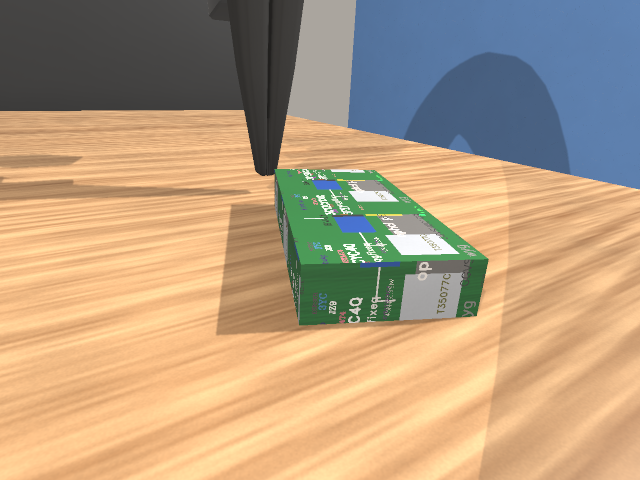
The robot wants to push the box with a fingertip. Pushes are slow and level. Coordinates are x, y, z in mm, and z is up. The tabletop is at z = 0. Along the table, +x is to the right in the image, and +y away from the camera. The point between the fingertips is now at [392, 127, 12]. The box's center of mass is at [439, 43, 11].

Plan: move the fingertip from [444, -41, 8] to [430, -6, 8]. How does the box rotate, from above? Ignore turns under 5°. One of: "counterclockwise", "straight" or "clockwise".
clockwise
